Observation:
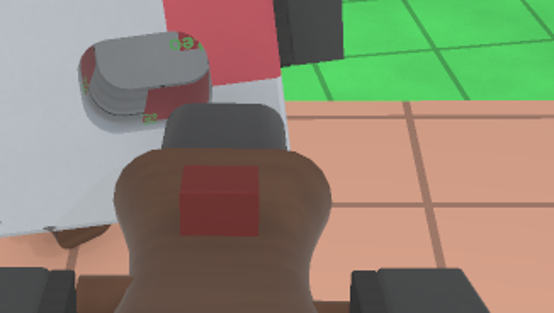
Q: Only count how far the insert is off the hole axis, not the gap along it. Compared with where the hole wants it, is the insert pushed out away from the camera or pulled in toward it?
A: Pushed out

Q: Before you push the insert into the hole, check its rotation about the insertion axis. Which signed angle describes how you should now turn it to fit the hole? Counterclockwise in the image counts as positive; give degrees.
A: +8°

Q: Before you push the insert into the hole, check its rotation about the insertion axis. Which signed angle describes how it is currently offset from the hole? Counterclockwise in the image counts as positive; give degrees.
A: -8°

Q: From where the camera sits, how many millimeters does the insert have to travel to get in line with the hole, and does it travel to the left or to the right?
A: 9.7 mm, to the left

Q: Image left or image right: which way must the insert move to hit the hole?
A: Image left

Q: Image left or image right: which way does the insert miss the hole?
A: Image right
